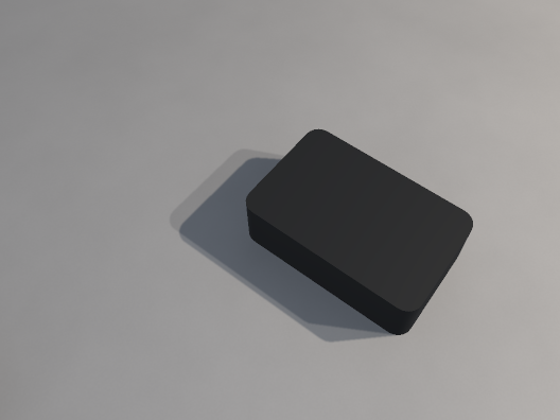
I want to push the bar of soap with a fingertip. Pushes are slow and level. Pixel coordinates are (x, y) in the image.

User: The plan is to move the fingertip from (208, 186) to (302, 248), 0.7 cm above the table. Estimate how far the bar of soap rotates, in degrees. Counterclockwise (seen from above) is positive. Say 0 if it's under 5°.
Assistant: 17
